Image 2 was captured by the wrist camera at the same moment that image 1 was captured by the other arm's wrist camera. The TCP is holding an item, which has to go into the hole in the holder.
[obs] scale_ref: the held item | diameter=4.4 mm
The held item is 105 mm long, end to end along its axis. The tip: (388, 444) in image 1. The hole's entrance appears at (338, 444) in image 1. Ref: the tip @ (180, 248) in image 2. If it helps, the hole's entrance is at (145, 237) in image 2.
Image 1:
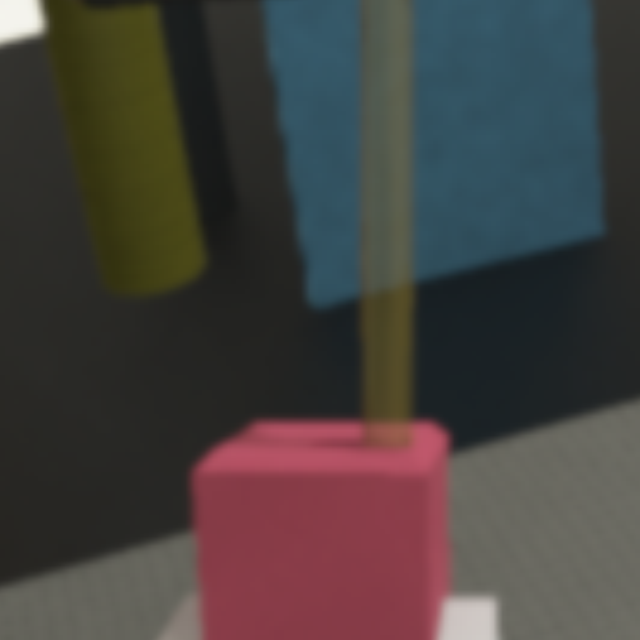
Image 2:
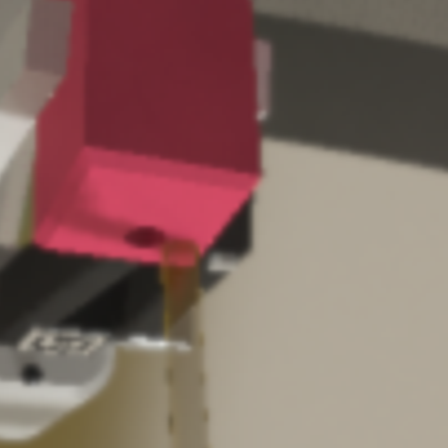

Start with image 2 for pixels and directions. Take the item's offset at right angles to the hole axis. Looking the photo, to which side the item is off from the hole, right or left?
Right
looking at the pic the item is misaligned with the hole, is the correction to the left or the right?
to the left
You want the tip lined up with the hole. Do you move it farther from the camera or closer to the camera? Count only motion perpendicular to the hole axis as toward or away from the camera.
Closer
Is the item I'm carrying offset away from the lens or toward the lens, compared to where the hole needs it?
It's offset away from the lens.
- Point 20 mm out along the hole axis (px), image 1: (334, 225)
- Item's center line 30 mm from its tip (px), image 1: (385, 111)
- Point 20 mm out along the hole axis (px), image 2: (150, 393)
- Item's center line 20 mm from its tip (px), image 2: (187, 402)
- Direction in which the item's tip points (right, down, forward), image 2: [-0.11, -0.95, 0.30]
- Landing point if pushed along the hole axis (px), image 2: (180, 247)
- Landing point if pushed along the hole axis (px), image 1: (388, 445)
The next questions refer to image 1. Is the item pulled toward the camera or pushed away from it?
pulled
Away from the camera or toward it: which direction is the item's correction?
Away from the camera.
